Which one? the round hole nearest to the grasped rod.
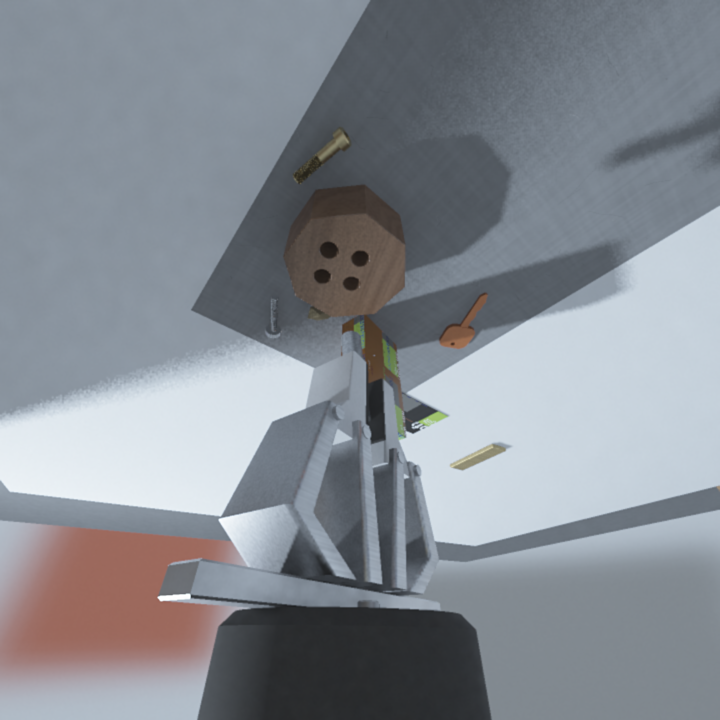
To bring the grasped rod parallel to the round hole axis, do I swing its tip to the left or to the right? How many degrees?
right, 5 deg

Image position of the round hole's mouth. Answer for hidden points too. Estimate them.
(351, 283)

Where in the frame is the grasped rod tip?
(350, 337)

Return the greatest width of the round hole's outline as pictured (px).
17 px

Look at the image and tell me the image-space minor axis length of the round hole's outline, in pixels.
14 px

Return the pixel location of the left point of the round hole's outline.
(343, 283)

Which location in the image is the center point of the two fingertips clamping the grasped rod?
(354, 379)

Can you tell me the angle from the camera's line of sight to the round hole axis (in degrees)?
37 deg

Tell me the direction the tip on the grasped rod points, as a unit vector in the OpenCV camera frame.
[-0.09, -0.80, 0.59]

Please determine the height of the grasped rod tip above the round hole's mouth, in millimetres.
42 mm

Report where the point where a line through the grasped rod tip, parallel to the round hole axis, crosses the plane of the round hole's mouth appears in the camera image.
(351, 284)
